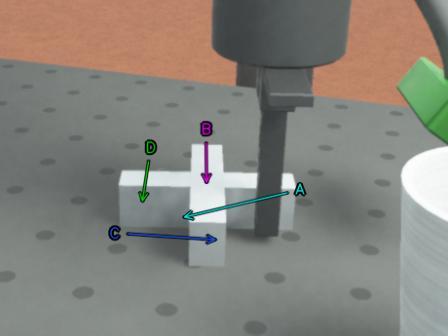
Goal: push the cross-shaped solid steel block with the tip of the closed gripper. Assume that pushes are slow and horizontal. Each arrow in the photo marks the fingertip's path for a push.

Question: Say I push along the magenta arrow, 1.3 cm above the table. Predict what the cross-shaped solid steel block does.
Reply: It slides along with almost no turn.
